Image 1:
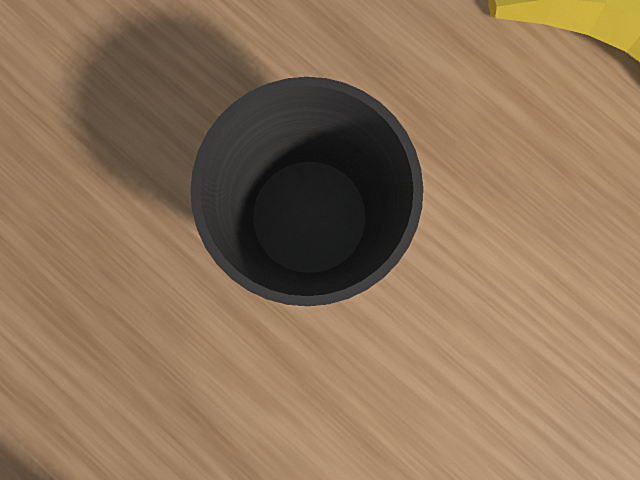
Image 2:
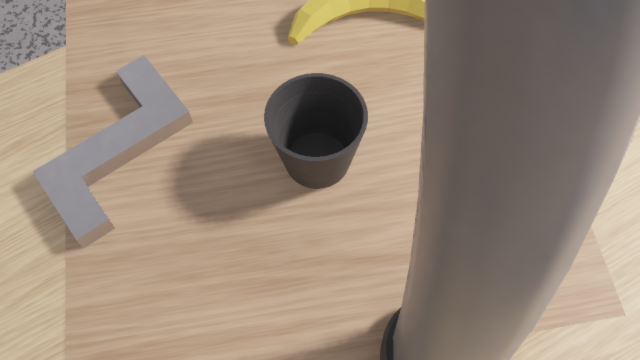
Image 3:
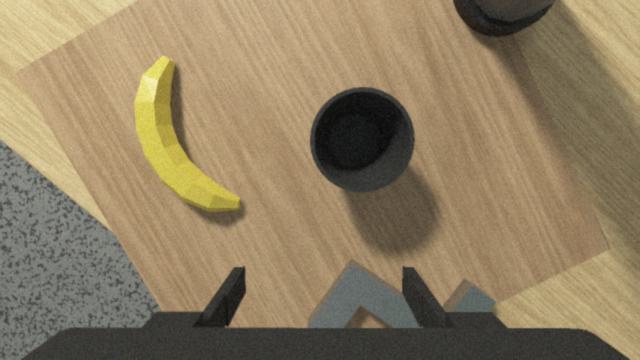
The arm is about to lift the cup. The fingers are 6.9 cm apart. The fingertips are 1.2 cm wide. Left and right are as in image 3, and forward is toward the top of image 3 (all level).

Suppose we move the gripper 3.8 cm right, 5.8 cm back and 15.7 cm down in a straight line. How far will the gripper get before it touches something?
All the way
